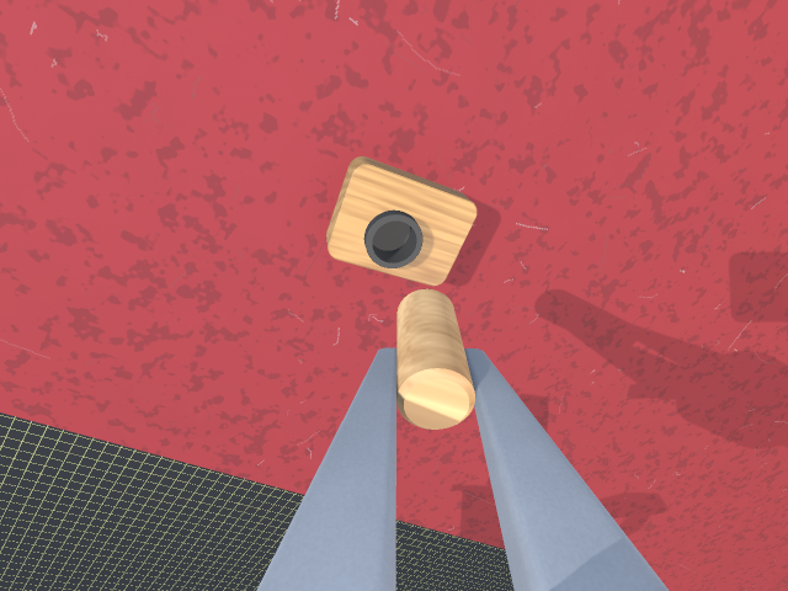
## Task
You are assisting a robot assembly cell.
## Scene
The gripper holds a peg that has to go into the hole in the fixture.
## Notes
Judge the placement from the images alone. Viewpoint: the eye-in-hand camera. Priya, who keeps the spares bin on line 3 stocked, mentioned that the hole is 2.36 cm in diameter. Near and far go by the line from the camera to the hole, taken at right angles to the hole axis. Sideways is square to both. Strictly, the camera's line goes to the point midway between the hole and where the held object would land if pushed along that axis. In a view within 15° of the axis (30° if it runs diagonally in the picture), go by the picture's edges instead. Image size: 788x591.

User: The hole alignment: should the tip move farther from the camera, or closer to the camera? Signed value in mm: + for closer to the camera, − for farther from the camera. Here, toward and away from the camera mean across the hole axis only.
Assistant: 3.7
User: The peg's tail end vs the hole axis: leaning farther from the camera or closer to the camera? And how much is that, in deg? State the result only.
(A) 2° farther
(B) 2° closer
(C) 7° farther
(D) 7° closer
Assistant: D
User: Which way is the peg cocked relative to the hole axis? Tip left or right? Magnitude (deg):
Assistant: right, 9°
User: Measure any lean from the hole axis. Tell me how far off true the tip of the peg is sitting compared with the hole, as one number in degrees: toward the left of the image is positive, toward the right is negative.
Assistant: -9°
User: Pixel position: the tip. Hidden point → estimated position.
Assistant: [425, 312]
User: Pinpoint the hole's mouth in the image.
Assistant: [394, 242]
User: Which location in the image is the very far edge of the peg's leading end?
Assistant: [433, 330]
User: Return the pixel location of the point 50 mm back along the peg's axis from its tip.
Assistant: [435, 396]
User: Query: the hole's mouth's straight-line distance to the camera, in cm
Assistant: 21.9 cm
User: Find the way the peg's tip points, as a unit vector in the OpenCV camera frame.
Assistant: [0.01, -0.45, 0.89]
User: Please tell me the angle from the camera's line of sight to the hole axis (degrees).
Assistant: 25°
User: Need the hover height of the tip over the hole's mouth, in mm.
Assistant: 62.9 mm
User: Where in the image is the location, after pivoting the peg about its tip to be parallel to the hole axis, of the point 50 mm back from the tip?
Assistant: [466, 401]
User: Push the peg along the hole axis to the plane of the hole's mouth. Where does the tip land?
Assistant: [396, 248]
